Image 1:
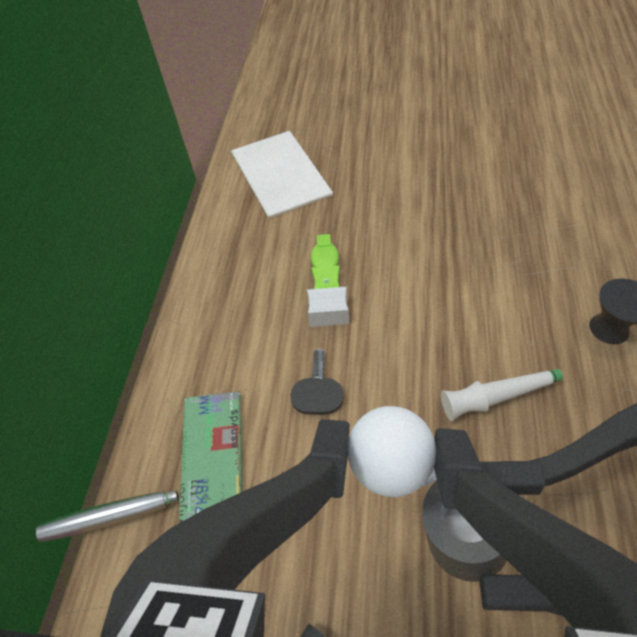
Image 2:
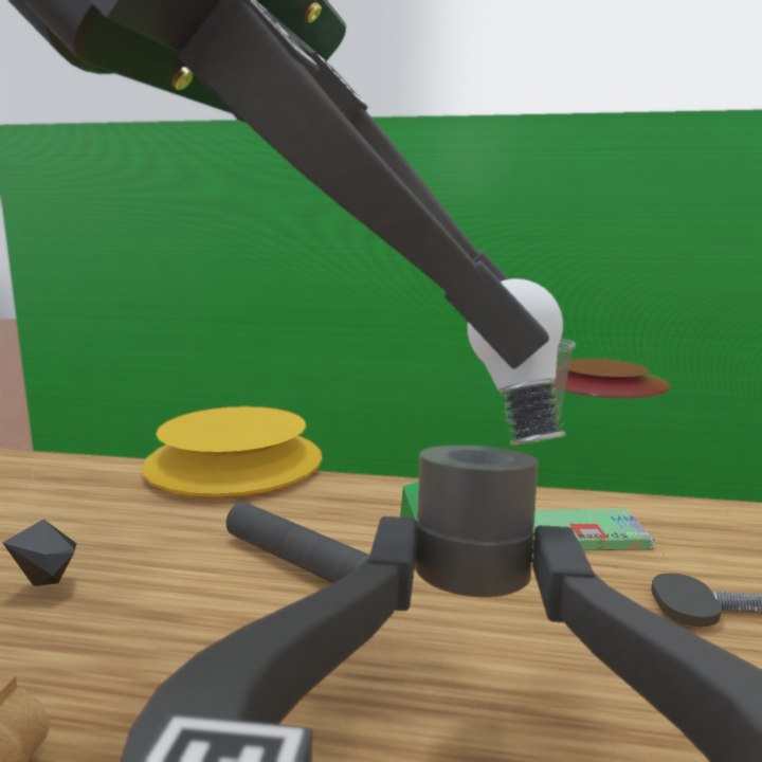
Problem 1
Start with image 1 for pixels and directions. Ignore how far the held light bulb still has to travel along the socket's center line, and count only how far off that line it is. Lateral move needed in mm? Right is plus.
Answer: 12 mm
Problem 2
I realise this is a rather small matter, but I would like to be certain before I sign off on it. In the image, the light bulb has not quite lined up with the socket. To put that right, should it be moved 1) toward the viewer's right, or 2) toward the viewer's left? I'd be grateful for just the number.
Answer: 1
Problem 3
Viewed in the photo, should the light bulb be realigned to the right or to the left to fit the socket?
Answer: Right
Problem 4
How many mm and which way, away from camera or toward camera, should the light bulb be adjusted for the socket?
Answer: 15 mm toward the camera.
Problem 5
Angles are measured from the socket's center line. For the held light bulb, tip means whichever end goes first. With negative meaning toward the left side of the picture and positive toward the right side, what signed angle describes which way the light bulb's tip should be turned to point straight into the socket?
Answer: -13°
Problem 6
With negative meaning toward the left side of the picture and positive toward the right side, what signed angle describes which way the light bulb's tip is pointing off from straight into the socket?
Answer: +13°
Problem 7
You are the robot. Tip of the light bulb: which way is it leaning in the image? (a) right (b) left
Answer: a
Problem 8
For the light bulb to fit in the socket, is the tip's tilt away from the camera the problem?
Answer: Yes
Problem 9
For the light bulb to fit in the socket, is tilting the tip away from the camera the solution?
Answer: No
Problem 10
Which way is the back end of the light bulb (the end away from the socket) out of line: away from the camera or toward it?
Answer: Toward it
